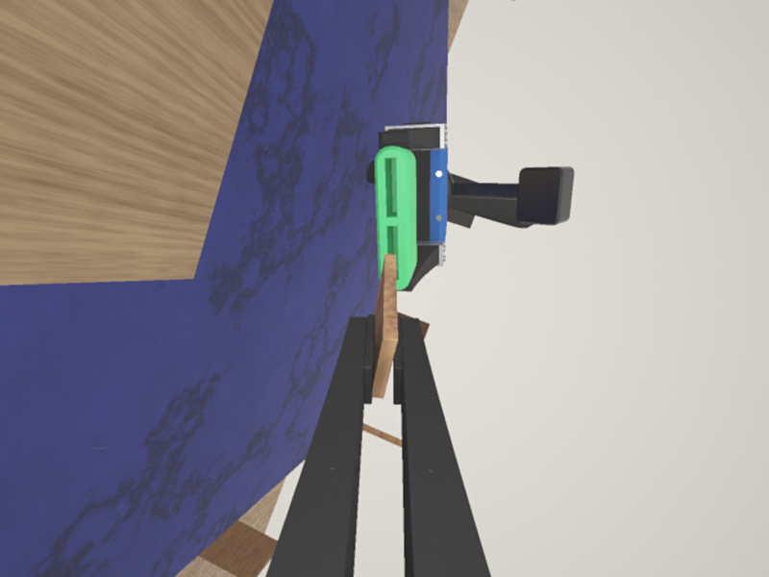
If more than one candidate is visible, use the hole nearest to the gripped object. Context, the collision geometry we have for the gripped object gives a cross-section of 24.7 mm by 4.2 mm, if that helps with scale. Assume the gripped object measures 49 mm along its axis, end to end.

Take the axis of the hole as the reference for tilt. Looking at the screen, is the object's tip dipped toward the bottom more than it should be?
No
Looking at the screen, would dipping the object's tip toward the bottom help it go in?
Yes
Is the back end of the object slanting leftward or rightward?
It slants rightward.
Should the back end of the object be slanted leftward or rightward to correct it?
It should be slanted leftward.
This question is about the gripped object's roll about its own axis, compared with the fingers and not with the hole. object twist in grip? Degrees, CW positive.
+8°
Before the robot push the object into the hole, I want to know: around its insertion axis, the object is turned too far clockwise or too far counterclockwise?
Too far clockwise
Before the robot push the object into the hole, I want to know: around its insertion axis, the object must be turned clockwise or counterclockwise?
Counterclockwise
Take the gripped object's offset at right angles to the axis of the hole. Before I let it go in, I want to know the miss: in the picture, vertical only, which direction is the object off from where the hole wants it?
Down
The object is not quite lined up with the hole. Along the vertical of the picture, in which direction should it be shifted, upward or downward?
Upward
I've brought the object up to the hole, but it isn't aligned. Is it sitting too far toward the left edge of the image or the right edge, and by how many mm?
The right edge, 1 mm
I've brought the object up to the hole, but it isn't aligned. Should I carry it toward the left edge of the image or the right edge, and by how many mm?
The left edge, 1 mm
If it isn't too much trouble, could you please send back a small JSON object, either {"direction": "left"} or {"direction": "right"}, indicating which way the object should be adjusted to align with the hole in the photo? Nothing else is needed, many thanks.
{"direction": "left"}
